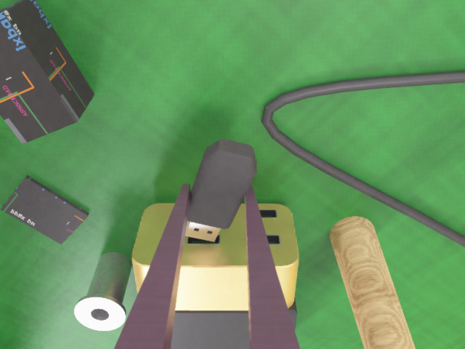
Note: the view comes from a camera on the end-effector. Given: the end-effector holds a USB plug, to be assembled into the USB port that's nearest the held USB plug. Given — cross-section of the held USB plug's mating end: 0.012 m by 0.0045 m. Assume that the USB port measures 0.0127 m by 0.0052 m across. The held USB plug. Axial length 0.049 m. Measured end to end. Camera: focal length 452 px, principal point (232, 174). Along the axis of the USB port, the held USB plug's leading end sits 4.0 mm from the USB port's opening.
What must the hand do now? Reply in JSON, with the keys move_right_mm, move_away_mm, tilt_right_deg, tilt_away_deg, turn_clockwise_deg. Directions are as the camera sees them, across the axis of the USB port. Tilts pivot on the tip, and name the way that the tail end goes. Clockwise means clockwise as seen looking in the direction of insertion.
{"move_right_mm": 1.3, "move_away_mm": 1.6, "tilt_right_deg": -15, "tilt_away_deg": 14, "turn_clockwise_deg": 0}

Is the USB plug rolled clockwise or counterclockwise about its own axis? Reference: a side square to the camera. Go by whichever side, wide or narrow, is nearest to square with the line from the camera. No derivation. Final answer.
Counterclockwise

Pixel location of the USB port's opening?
(203, 239)

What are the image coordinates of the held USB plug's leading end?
(200, 234)

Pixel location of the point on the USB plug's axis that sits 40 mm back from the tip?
(228, 167)

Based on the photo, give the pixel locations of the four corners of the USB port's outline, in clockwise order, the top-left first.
(188, 235), (219, 235), (219, 243), (187, 243)

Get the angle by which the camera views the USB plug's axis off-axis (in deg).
37°

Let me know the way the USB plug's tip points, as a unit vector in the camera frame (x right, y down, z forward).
[-0.29, 0.66, 0.70]

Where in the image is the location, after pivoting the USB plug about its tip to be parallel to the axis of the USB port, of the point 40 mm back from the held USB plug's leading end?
(196, 147)

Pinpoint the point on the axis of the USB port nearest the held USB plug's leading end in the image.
(203, 231)

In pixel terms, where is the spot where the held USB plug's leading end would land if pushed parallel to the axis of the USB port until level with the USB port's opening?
(200, 242)
